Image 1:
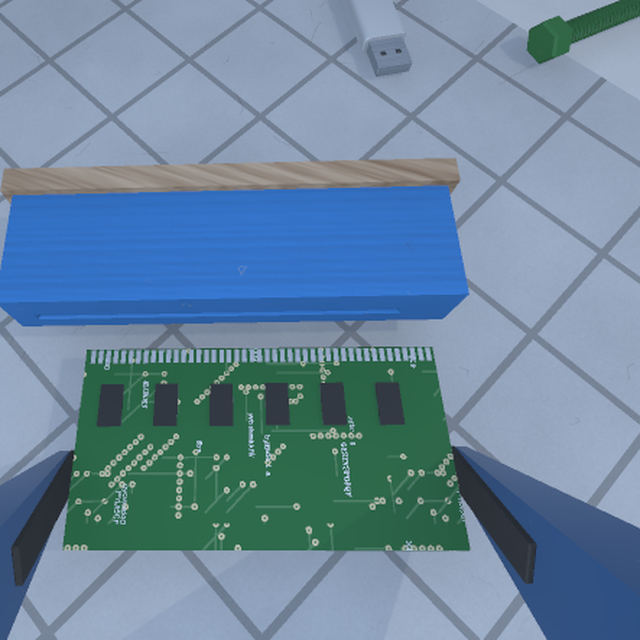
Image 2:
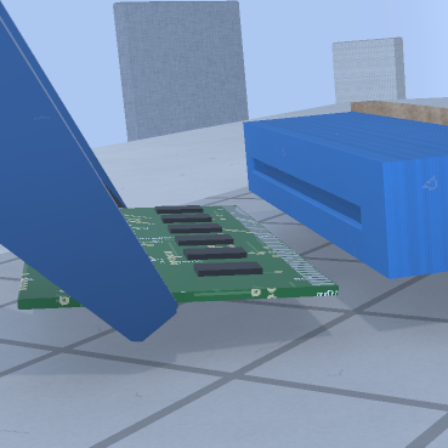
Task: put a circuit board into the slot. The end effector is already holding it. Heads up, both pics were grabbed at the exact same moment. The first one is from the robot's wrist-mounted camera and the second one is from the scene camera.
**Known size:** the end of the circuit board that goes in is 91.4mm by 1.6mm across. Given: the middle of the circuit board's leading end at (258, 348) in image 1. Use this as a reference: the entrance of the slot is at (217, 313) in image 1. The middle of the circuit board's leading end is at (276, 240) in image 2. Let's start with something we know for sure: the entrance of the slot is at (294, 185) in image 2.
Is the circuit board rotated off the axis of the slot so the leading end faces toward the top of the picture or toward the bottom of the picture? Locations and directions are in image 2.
Down
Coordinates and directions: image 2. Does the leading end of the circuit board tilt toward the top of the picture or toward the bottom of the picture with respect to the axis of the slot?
Down
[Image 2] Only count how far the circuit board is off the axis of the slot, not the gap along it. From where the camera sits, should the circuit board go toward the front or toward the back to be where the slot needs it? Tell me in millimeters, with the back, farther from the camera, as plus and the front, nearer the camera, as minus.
+8.8 mm
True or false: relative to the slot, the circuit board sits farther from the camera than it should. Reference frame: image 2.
False
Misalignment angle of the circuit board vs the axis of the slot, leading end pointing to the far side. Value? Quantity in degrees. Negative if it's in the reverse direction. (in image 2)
0
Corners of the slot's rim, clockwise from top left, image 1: (41, 314), (395, 308), (392, 312), (45, 318)
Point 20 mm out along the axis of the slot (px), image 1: (217, 391)
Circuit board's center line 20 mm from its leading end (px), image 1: (260, 423)
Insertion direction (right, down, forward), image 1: [-0.01, -0.93, 0.37]
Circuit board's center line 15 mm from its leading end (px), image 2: (202, 242)
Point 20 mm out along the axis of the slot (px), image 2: (200, 196)
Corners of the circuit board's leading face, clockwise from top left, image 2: (238, 206), (335, 282), (334, 292), (239, 213)
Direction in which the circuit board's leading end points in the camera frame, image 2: [0.98, -0.03, 0.21]
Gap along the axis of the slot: 6.8 mm
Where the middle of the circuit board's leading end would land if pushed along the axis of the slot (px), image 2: (309, 236)
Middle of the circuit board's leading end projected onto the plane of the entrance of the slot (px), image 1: (257, 324)
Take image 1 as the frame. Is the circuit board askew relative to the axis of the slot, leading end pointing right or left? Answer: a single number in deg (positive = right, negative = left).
0
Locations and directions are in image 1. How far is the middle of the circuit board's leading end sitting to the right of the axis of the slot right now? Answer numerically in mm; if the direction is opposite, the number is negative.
+10.4
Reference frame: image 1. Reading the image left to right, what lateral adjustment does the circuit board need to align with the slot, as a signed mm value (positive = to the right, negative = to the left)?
-10.4 mm
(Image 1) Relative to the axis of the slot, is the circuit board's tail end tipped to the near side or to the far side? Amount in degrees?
5 degrees to the near side
